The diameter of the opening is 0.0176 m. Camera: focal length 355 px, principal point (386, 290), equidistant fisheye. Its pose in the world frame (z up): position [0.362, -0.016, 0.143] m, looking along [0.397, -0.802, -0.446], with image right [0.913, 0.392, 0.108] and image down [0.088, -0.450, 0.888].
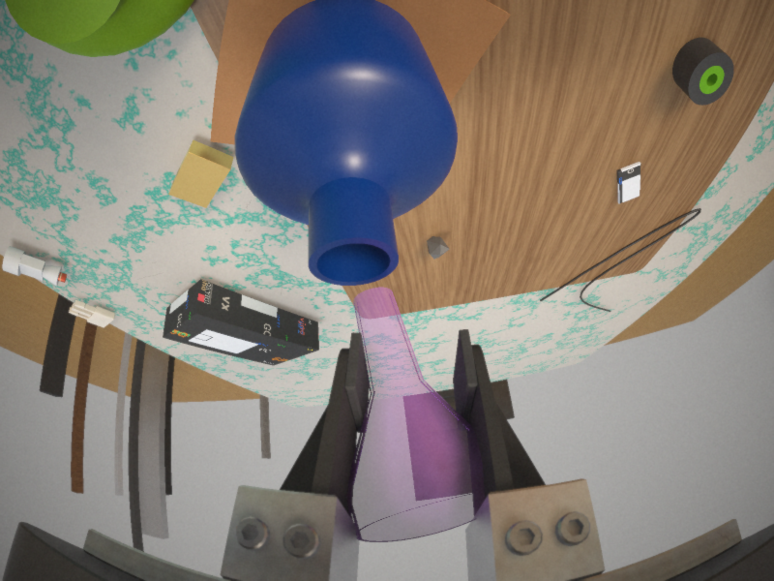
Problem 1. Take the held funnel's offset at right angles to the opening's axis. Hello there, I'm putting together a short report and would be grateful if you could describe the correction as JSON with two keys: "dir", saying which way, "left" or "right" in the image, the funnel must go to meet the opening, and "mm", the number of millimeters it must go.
{"dir": "left", "mm": 4.1}
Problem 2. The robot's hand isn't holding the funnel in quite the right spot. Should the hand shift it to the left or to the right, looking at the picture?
It should shift it to the left.
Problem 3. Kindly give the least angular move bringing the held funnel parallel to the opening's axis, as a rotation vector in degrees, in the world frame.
[3, -8, 0]
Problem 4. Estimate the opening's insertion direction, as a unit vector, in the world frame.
[0.00, 0.00, -1.00]
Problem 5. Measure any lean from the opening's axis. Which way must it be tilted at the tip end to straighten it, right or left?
right
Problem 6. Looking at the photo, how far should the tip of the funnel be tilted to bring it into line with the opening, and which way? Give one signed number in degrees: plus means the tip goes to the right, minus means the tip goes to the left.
8°
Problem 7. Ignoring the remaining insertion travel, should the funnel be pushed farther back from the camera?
No.
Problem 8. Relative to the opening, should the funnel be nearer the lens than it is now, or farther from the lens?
Nearer
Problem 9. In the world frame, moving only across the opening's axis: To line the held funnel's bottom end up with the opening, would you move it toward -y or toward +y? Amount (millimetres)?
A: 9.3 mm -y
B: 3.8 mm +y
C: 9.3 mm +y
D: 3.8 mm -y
C
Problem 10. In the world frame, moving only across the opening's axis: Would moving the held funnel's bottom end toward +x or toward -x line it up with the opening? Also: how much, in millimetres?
-x, 8.3 mm
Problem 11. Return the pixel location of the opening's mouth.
(353, 264)
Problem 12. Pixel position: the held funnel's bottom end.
(373, 297)
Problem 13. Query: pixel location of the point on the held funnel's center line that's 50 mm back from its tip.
(425, 489)
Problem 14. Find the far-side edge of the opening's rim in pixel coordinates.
(355, 281)
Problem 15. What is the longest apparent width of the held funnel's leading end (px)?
40 px
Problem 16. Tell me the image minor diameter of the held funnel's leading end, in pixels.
17 px
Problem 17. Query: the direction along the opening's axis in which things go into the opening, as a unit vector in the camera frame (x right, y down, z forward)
[-0.11, -0.89, 0.45]
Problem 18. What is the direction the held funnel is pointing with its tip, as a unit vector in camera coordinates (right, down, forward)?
[-0.25, -0.87, 0.43]
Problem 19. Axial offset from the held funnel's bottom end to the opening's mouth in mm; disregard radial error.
3.5 mm
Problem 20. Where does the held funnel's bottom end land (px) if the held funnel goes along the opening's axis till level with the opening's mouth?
(371, 285)
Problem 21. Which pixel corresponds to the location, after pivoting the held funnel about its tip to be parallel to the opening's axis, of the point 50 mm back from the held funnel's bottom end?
(394, 495)
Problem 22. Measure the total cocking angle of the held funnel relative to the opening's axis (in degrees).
8°
